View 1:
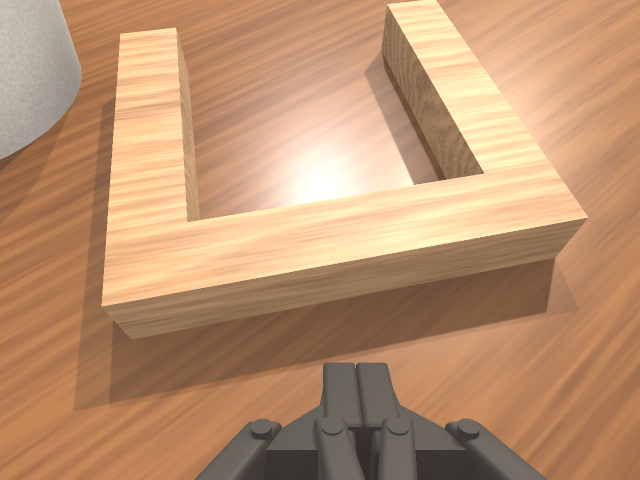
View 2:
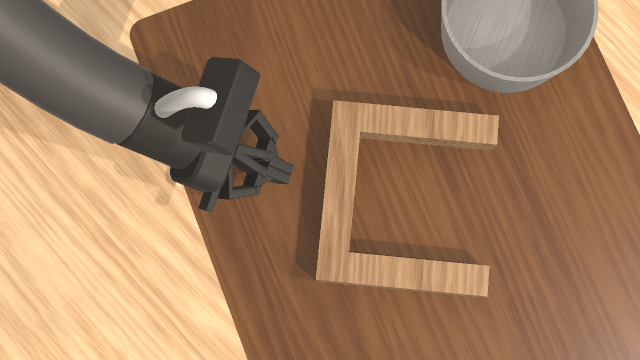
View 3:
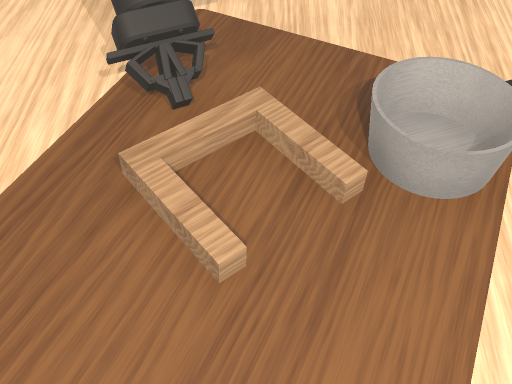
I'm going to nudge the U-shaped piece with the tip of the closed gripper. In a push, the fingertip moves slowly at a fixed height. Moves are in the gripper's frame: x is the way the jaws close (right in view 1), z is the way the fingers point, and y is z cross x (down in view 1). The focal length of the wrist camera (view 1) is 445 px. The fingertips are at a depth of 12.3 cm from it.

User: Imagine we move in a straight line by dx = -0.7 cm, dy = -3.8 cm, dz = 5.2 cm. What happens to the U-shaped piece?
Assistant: It slides along with almost no turn.

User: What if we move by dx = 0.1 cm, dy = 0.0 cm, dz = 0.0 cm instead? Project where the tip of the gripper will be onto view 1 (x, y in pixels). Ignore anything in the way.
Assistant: [358, 395]
